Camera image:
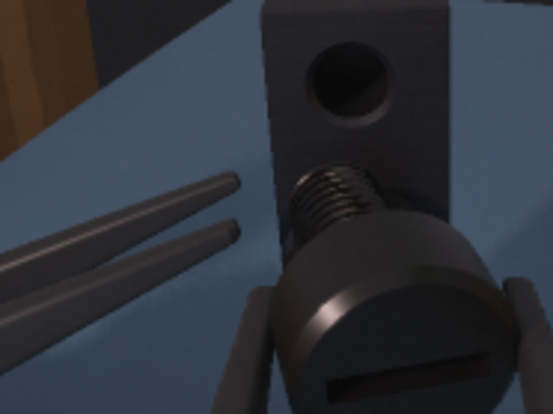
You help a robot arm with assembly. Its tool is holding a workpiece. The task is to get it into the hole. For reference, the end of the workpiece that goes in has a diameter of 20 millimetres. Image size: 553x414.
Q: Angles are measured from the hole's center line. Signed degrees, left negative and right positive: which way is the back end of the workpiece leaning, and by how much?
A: +13°
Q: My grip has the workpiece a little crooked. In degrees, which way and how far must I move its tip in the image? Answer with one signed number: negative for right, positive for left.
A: -13°
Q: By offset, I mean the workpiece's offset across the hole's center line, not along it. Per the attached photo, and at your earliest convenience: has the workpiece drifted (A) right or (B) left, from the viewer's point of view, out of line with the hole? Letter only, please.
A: B
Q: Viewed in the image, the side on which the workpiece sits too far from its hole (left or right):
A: Left
